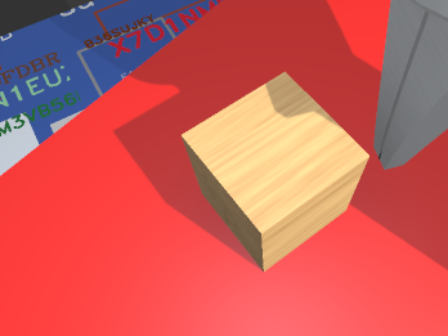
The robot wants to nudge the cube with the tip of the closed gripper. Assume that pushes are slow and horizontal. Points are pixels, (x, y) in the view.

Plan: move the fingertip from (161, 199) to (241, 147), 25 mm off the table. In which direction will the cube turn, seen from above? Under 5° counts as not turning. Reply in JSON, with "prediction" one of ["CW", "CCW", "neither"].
{"prediction": "CW"}

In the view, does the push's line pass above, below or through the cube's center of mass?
Above it

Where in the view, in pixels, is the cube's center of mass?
(273, 177)
